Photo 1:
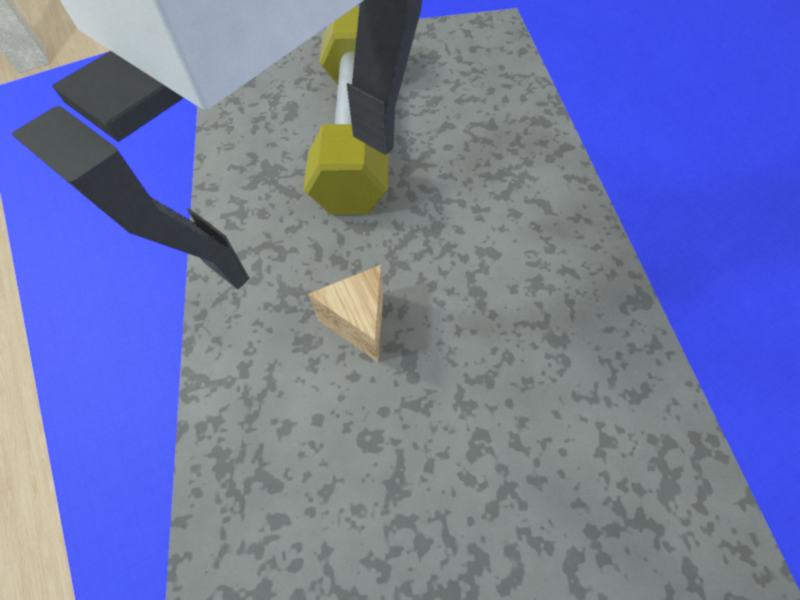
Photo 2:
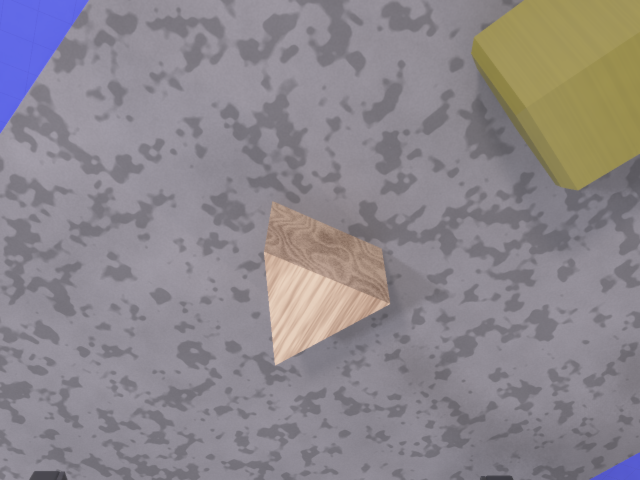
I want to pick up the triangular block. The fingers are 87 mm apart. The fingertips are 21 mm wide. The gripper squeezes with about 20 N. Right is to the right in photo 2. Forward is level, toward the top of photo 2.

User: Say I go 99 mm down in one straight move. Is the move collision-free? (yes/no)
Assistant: yes
